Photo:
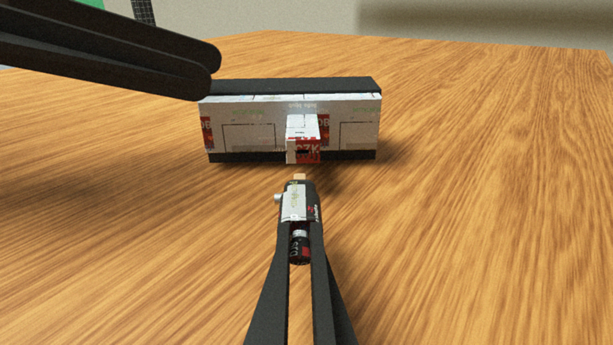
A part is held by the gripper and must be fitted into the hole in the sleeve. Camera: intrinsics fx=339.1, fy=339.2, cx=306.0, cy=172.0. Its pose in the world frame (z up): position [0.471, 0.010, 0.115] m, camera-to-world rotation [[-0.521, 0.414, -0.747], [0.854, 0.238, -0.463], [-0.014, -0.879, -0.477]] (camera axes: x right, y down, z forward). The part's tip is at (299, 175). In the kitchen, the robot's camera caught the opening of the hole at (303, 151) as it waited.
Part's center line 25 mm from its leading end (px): (300, 202)
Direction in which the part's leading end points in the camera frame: [-0.02, -0.47, 0.88]
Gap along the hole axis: 26.1 mm
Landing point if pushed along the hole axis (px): (299, 153)

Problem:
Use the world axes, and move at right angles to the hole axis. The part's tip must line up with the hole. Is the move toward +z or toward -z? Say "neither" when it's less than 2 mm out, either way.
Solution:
neither

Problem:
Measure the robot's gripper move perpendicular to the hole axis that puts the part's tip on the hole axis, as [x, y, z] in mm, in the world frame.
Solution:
[-1.0, 1.5, 0.7]

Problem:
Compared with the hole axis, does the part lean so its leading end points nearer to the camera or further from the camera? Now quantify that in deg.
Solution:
0 deg

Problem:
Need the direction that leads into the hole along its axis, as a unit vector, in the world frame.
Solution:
[-0.84, -0.54, 0.00]
